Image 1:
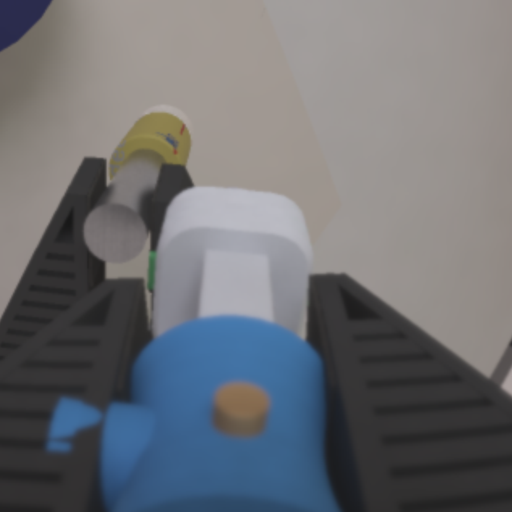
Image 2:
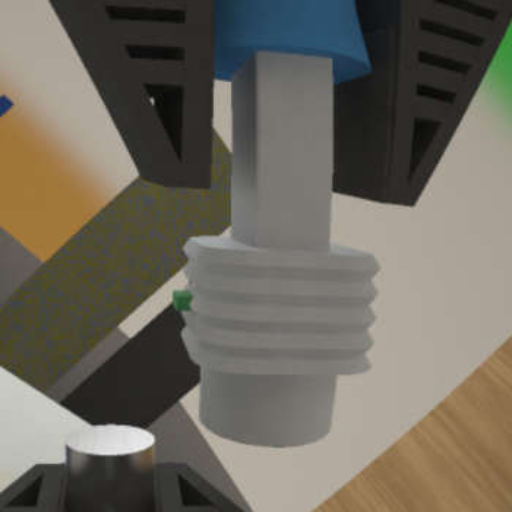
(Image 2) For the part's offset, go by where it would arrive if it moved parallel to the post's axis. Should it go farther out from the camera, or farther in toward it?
Farther in toward the camera, 4.9 mm.
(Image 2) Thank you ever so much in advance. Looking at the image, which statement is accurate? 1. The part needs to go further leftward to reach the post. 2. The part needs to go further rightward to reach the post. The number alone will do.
1
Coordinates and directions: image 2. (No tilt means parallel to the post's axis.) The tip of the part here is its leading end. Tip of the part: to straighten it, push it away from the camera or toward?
Toward
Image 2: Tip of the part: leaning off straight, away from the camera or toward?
Away
